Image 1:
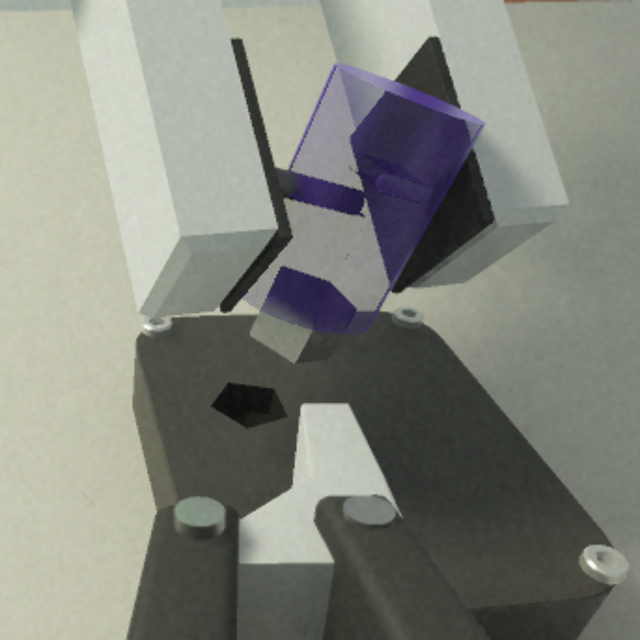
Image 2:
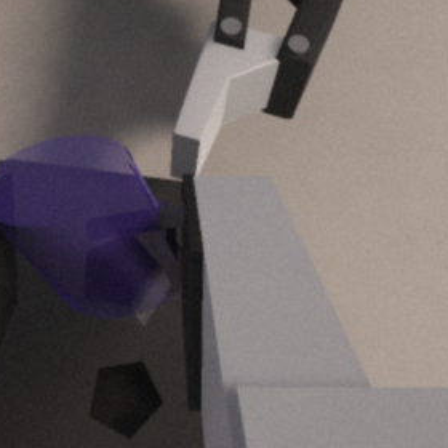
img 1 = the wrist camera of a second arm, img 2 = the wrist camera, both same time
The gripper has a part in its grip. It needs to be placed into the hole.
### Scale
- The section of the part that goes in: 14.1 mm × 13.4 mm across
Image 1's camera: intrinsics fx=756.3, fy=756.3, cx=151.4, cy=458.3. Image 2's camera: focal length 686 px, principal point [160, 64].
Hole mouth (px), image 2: [124, 396]
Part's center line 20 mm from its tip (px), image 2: [97, 239]
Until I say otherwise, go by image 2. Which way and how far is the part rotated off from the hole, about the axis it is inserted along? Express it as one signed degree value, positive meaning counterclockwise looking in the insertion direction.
+9°
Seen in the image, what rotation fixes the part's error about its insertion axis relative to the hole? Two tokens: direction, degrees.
clockwise 9
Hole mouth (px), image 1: [249, 404]
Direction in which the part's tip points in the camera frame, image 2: [0.28, 0.66, 0.70]
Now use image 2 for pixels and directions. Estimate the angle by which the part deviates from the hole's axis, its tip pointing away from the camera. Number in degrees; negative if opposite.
-3
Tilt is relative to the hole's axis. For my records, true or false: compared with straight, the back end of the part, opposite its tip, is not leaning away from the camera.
False
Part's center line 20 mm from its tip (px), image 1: [345, 224]
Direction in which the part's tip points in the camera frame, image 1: [-0.33, 0.76, 0.57]
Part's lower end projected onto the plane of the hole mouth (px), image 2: [136, 335]
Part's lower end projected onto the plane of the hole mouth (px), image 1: [265, 445]
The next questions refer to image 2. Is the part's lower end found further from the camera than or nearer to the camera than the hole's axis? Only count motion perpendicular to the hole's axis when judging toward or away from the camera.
Further
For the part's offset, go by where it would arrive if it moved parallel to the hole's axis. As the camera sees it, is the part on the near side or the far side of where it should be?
the far side
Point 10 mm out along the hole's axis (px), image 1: [257, 360]
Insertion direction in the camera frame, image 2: [0.00, 0.67, 0.74]
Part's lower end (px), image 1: [287, 341]
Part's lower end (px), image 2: [133, 291]
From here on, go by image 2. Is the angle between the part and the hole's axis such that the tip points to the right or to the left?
Right
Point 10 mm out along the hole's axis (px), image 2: [122, 379]
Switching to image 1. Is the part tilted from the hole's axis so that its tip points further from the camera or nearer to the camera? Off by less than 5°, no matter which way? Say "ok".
Nearer
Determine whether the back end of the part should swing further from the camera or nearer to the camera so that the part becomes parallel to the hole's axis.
Nearer
